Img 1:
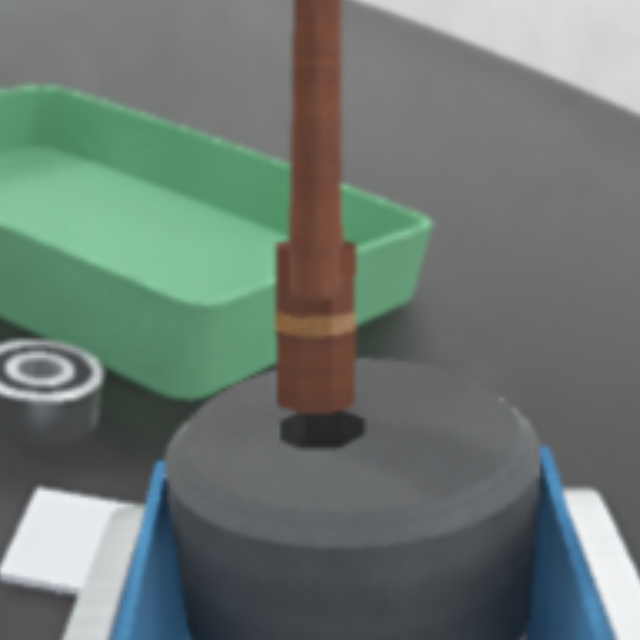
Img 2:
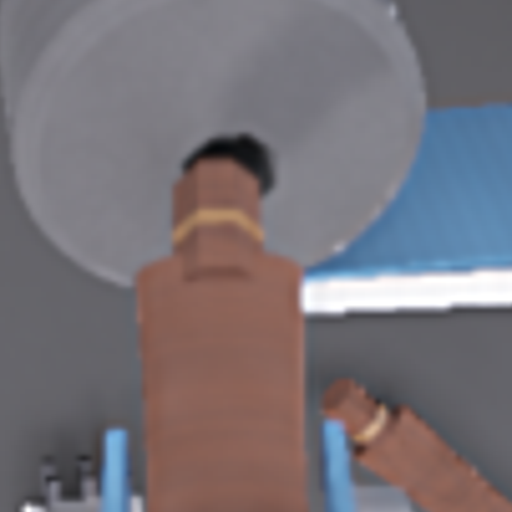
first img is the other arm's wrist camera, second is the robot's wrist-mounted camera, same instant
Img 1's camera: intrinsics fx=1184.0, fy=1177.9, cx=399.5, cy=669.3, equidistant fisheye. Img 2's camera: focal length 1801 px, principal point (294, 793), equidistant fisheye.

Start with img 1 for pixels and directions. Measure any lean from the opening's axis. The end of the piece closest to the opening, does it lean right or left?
It leans left.

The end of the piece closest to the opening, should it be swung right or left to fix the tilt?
It should be swung right.

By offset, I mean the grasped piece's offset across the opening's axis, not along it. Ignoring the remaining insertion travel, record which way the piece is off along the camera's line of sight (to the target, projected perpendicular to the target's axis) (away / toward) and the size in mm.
Away, 1 mm

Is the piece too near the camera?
No

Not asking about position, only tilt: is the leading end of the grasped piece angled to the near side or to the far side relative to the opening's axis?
near side
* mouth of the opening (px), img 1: (320, 428)
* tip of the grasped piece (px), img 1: (315, 401)
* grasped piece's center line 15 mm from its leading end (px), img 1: (315, 205)
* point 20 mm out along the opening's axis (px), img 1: (308, 171)
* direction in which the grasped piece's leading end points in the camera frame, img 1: [-0.02, 0.86, 0.51]
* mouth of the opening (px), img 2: (229, 174)
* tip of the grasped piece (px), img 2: (216, 195)
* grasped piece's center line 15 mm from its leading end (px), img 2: (221, 332)
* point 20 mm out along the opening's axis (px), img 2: (286, 365)
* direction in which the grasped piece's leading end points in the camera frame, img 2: [-0.05, -0.80, 0.60]
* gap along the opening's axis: 2 mm
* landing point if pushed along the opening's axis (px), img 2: (212, 180)
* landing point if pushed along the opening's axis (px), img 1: (316, 421)

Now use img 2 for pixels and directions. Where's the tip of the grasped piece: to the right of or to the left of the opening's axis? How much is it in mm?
left, 1 mm

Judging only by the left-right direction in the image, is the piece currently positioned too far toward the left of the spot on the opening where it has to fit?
Yes
